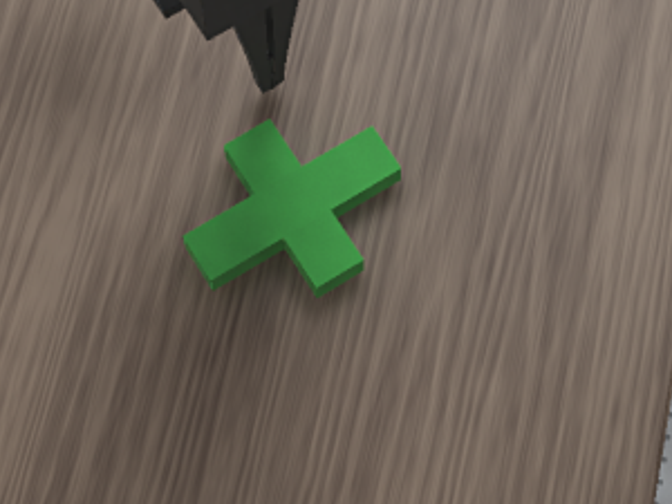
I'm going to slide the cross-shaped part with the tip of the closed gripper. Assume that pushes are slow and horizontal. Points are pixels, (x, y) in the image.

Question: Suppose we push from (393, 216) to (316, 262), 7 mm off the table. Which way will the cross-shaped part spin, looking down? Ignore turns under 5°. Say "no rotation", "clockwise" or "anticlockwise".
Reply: clockwise
